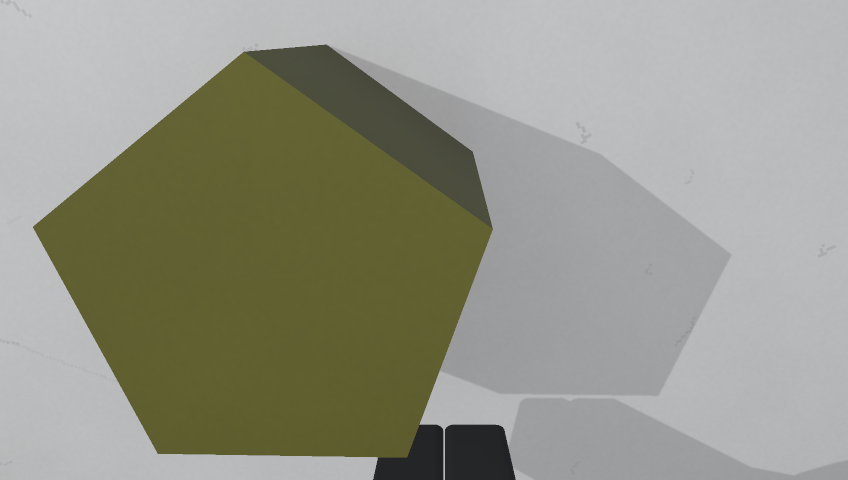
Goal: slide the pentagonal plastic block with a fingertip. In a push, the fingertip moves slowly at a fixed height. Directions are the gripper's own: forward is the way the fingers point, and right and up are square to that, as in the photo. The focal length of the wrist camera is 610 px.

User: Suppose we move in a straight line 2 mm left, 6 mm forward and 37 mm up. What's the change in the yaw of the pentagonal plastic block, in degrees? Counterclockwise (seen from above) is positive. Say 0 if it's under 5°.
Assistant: 35

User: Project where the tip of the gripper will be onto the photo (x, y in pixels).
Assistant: (427, 237)

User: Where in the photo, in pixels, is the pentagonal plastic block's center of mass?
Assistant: (308, 234)
